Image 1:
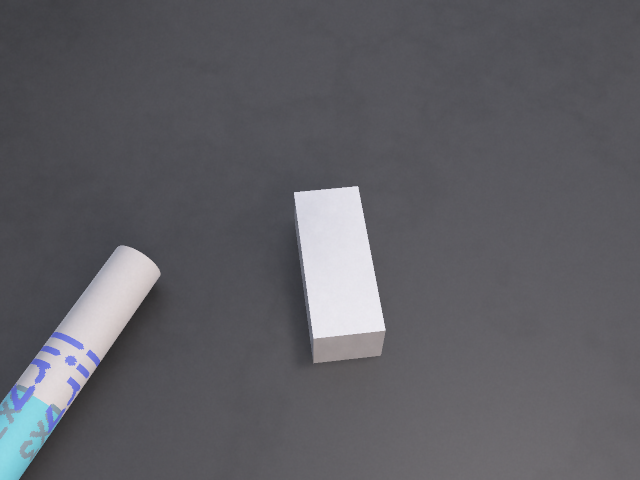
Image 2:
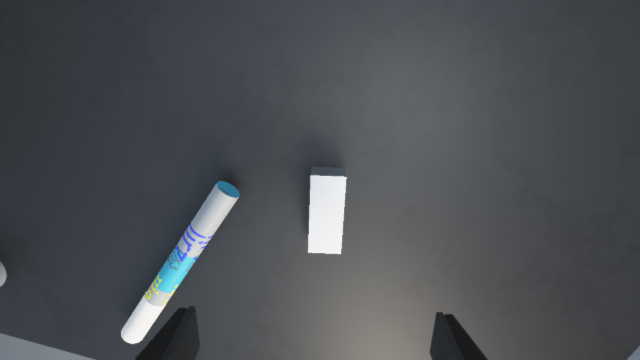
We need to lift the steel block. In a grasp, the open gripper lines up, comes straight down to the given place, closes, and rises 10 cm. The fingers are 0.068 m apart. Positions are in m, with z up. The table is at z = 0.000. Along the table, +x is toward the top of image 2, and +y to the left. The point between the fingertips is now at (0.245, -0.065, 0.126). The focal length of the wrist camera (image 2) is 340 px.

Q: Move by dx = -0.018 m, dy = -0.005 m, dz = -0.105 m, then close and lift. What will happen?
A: The fingers miss it, and close on air.

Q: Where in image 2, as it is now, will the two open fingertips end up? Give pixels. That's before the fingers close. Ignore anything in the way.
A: (270, 219) and (384, 221)
